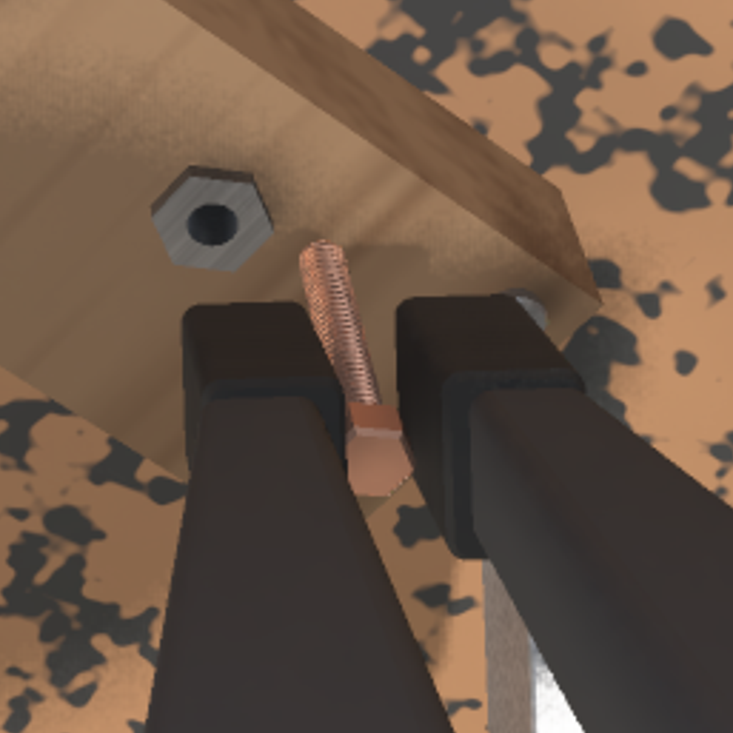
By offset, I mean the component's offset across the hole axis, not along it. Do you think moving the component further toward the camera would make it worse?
No
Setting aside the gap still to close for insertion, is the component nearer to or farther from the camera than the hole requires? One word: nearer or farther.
farther
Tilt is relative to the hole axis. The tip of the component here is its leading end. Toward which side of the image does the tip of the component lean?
Left
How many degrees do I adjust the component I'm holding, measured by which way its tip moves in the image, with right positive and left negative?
2°
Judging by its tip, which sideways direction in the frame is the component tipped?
Left
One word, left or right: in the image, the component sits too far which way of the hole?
right
